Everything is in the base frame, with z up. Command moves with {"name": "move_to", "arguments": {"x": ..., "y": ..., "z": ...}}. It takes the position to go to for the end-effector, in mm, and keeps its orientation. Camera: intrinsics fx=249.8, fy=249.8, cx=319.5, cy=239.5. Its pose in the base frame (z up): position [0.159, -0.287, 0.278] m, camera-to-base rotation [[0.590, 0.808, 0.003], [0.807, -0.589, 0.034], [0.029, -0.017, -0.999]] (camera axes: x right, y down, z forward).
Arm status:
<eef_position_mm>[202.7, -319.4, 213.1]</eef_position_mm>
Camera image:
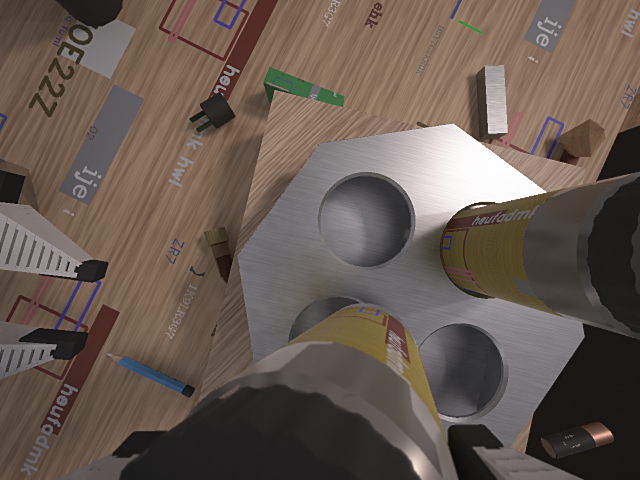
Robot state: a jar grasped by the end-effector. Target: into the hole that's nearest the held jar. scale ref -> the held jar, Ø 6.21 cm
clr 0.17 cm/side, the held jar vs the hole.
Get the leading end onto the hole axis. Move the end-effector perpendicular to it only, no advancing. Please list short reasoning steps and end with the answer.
Now at [202.7, -319.4, 213.1]
Move by [-8.8, -14.0, 0.0]
x: 202.7 - 8.8 = 193.9
y: -319.4 - 14.0 = -333.4
z: 213.1 + 0.0 = 213.1
Final answer: {"name": "move_to", "arguments": {"x": 193.9, "y": -333.4, "z": 213.1}}
